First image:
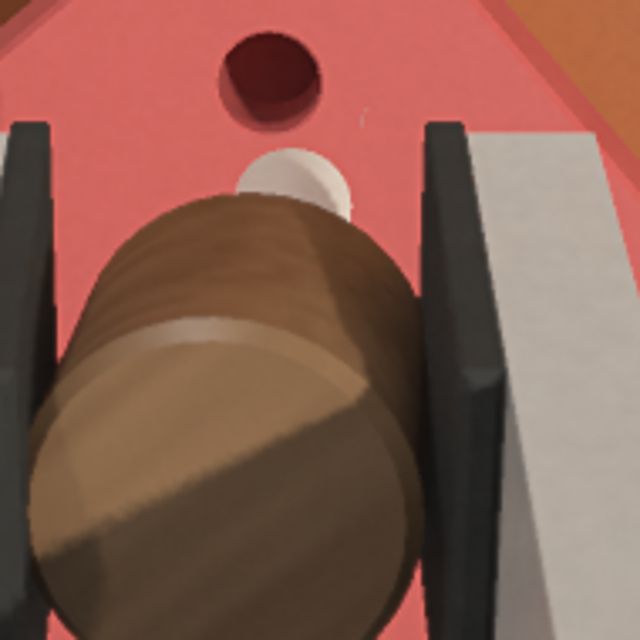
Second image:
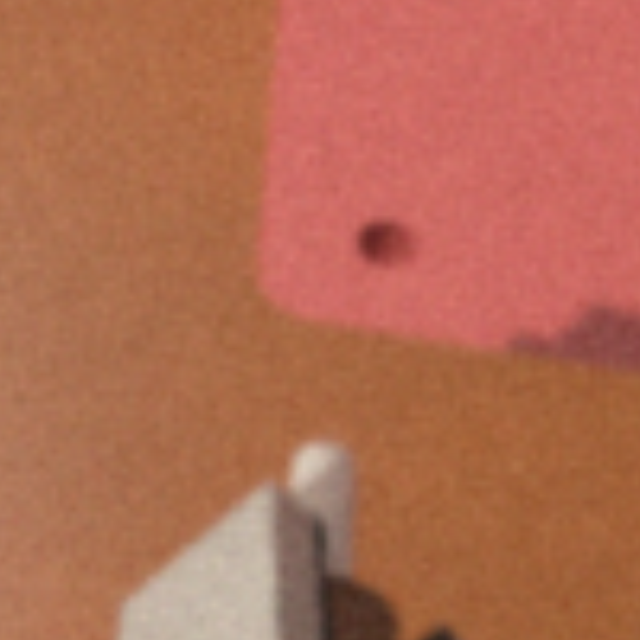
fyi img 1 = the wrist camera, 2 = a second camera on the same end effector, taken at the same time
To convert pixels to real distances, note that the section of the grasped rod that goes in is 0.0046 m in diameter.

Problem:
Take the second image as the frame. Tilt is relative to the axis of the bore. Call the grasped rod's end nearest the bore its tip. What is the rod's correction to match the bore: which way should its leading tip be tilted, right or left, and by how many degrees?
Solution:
Right, 6 degrees

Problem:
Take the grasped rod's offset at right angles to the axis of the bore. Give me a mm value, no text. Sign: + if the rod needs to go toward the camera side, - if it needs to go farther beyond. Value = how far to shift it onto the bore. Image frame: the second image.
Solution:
-1

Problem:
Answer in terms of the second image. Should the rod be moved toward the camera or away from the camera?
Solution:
away from the camera

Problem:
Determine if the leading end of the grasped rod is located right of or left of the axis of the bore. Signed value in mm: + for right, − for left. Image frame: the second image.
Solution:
-1

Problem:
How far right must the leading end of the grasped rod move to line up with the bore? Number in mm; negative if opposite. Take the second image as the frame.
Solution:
1
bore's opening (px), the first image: (268, 83)
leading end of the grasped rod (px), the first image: (292, 205)
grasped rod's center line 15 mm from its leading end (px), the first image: (258, 347)
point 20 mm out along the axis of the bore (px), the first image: (257, 167)
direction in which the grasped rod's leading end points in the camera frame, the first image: [0.10, -0.20, 0.98]
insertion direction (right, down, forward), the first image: [0.04, -0.10, 0.99]
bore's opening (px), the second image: (387, 245)
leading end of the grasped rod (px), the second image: (324, 466)
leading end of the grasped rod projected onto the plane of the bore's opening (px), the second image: (373, 233)
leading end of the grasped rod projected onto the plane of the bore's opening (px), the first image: (301, 82)

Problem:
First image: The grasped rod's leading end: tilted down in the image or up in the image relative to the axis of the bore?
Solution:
up

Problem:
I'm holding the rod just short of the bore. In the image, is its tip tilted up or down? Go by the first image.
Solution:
Up

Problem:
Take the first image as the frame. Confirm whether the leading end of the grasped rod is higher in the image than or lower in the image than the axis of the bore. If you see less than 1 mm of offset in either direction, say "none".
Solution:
none
